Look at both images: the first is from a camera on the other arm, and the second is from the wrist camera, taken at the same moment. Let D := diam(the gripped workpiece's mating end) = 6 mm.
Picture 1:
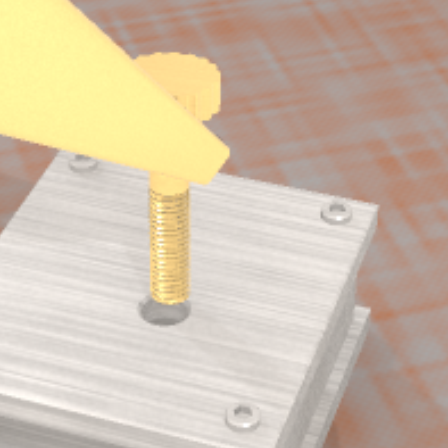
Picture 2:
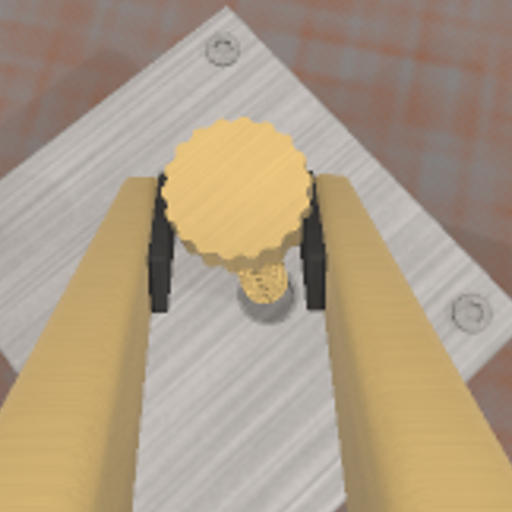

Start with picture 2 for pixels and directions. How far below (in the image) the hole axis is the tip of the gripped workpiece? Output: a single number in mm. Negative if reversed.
-1
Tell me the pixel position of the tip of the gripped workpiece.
(264, 281)
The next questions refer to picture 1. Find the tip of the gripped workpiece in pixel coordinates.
(170, 294)
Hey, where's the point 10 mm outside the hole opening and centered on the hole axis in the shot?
(163, 255)
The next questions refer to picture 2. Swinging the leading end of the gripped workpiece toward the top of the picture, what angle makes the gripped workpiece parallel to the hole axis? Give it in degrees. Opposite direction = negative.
+3
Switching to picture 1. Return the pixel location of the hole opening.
(164, 308)
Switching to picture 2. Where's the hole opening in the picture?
(268, 294)
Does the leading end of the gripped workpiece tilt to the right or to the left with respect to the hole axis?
right
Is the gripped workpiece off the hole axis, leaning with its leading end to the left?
no
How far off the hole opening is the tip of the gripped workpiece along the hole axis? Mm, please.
2 mm
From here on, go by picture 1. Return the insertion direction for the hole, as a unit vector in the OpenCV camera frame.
[0.00, 0.82, 0.58]
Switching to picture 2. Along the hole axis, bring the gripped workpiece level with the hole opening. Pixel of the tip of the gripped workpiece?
(264, 284)
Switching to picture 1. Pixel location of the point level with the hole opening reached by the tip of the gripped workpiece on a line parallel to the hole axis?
(170, 303)
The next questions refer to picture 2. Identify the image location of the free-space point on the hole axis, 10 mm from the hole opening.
(270, 279)
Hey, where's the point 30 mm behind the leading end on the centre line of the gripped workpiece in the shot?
(242, 206)
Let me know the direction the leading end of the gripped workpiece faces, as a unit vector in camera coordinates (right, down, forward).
[0.11, 0.44, 0.89]
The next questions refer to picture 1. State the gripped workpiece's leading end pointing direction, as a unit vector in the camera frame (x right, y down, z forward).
[0.00, 0.88, 0.48]
